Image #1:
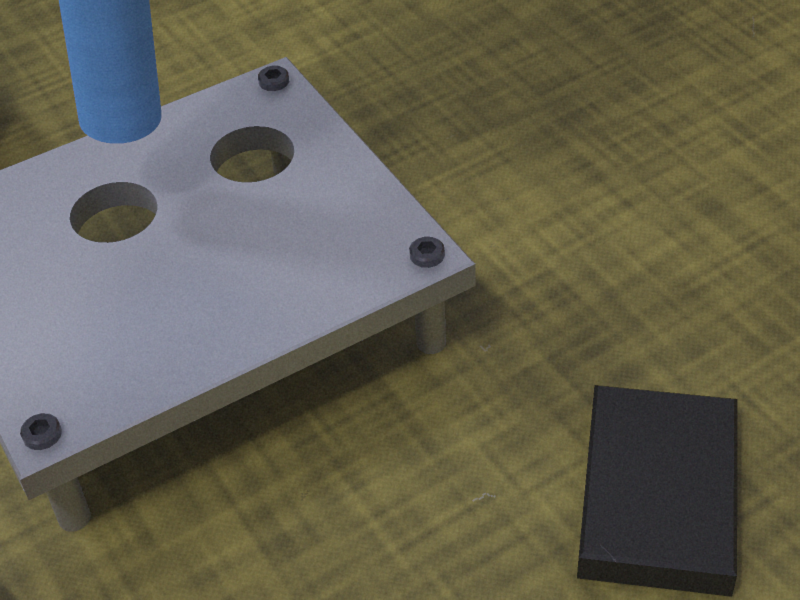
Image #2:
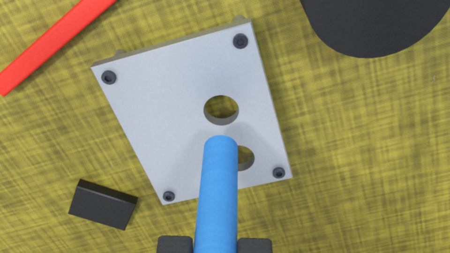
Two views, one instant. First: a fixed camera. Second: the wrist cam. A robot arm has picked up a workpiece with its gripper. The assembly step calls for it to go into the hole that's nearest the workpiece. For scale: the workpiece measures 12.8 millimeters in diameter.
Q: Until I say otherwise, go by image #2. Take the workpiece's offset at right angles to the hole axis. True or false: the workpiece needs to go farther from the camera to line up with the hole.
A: False

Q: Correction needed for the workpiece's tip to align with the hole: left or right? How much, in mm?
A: 0.5 mm left

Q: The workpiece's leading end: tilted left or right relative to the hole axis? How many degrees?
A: 1° right

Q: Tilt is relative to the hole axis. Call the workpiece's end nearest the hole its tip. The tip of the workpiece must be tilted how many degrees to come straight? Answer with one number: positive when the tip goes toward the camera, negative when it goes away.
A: -5°
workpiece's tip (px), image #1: [120, 116]
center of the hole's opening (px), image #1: [113, 211]
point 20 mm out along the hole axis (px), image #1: [88, 118]
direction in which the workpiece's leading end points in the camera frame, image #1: [-0.04, 0.69, 0.73]
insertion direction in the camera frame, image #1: [0.05, 0.68, 0.73]
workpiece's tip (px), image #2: [220, 148]
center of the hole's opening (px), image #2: [221, 110]
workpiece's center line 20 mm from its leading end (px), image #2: [218, 187]
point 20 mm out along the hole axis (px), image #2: [220, 139]
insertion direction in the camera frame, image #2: [0.02, -0.56, 0.83]
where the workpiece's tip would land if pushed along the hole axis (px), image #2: [221, 120]
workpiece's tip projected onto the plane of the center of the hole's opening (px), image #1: [142, 204]
